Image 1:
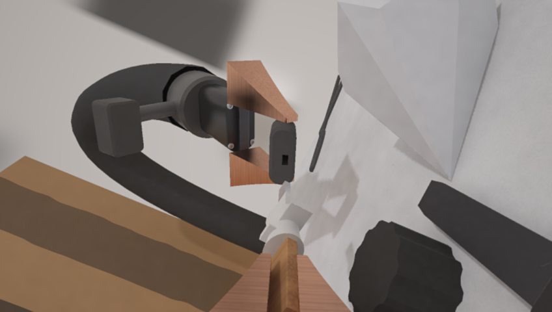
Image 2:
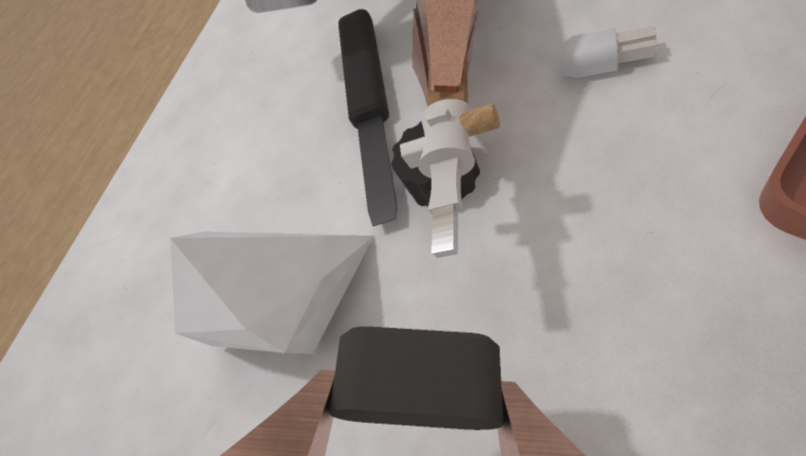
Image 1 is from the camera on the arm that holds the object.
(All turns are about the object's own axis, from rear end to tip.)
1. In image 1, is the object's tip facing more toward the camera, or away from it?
away
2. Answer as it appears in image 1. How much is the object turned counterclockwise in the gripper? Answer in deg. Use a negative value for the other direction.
-28
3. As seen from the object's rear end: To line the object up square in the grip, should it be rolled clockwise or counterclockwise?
counterclockwise
